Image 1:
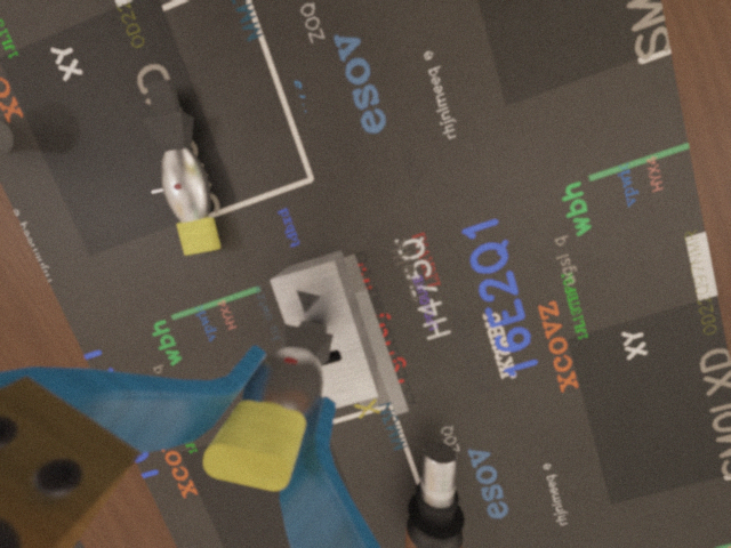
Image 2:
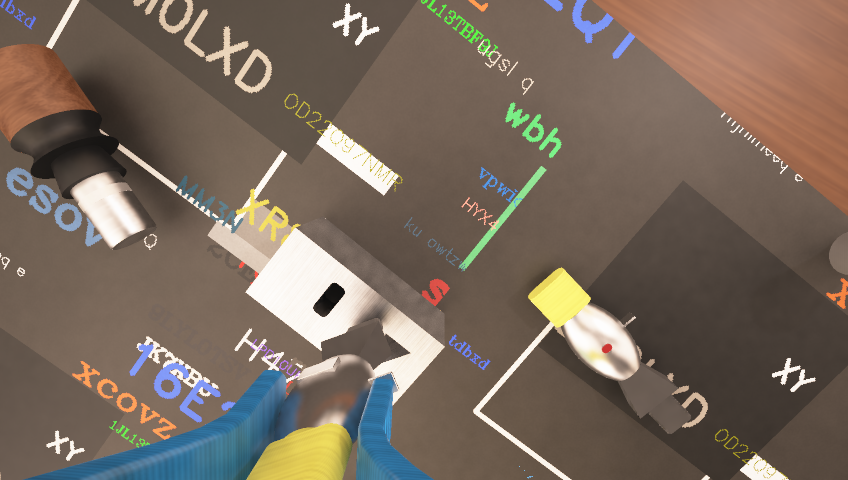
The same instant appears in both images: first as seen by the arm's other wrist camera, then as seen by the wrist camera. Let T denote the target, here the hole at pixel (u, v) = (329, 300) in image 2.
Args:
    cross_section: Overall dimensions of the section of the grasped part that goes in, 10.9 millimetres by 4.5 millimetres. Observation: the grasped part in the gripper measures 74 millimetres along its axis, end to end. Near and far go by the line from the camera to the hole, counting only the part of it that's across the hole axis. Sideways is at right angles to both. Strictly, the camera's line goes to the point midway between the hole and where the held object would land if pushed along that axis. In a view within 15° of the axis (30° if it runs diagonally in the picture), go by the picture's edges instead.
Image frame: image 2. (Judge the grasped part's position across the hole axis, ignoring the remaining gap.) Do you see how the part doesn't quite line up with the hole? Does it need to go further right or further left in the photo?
It needs to go further left.
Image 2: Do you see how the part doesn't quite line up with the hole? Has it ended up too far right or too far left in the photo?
It's ended up too far right.
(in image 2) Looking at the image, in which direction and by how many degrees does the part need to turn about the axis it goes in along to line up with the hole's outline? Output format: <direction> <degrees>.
counterclockwise 29
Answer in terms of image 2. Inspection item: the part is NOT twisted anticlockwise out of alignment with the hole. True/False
True
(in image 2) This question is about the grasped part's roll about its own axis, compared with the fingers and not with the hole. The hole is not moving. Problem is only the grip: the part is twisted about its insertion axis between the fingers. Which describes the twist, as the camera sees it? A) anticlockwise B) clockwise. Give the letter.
A
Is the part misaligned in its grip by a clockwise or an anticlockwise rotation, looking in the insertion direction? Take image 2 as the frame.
Anticlockwise
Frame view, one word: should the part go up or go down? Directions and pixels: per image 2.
up
